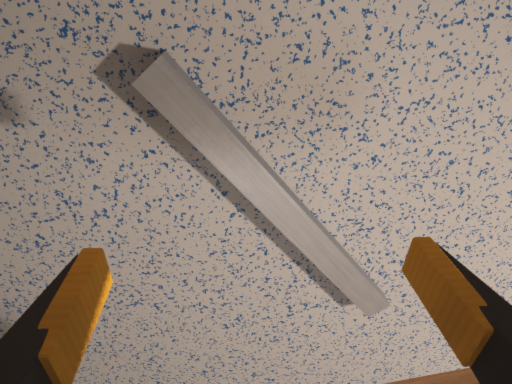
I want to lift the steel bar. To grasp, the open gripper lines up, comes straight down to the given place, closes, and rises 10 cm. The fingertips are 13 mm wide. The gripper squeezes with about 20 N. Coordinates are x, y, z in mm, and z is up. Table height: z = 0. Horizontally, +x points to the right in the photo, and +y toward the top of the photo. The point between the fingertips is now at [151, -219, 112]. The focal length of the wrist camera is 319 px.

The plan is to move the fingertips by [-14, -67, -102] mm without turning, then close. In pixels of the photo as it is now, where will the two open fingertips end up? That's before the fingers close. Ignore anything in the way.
[157, 232] and [297, 228]

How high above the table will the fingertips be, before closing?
9 mm

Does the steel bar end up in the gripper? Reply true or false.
false
